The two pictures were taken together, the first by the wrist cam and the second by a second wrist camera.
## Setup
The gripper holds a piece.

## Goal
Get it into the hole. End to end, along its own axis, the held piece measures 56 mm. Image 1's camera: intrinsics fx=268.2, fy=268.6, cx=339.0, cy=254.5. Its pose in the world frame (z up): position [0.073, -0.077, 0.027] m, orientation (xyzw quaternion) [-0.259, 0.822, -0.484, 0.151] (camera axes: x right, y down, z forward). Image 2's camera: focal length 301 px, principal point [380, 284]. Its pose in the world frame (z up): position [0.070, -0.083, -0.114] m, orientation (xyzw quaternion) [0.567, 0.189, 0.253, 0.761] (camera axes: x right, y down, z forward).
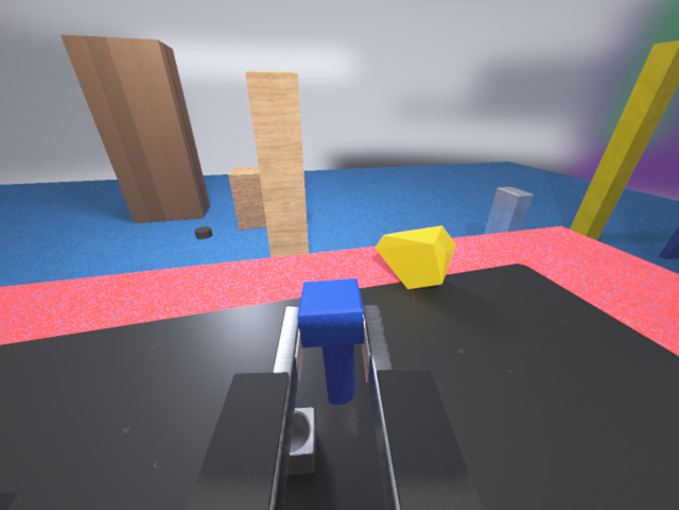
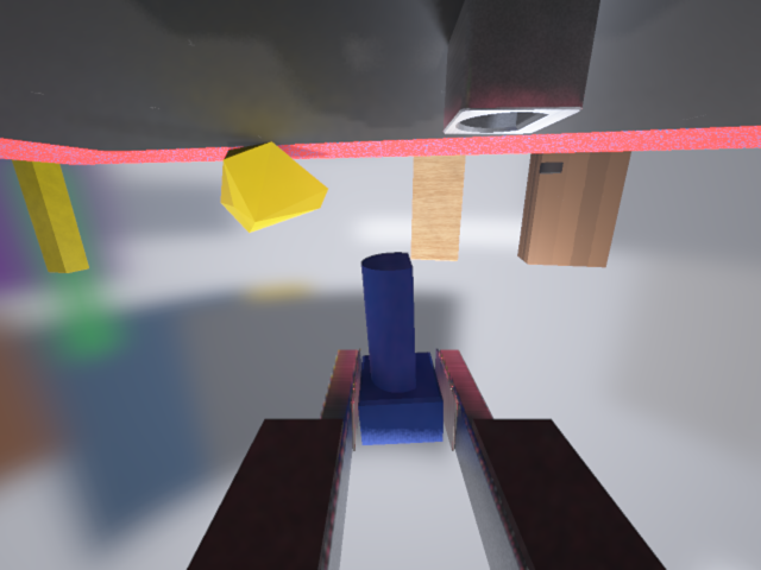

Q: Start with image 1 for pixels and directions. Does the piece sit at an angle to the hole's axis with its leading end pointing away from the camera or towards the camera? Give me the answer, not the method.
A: towards
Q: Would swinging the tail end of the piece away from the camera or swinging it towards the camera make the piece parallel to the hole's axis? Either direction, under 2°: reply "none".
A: towards
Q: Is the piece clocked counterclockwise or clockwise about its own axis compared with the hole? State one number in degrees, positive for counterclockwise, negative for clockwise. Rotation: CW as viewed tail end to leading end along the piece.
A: -2
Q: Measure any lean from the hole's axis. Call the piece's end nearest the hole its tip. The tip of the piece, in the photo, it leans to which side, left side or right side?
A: right
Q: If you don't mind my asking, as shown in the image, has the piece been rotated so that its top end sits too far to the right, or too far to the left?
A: Its top end sits 3° too far to the left.
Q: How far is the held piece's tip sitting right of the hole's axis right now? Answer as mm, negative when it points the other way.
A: 26.1
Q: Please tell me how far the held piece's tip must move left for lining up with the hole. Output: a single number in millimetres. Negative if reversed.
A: 26.1
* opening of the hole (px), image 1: [291, 430]
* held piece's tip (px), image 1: [338, 388]
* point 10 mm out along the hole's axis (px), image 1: [289, 419]
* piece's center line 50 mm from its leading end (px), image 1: [331, 305]
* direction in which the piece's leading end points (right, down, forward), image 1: [0.06, 0.91, 0.41]
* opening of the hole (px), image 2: [501, 123]
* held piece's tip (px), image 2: [392, 260]
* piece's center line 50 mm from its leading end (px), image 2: [399, 401]
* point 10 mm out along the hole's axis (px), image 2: [497, 167]
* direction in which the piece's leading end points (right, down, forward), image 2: [-0.06, -0.93, -0.36]
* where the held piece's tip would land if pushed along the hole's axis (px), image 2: [394, 124]
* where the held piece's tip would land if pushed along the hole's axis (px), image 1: [338, 427]
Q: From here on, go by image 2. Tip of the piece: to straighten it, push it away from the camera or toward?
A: Away
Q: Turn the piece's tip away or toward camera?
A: away
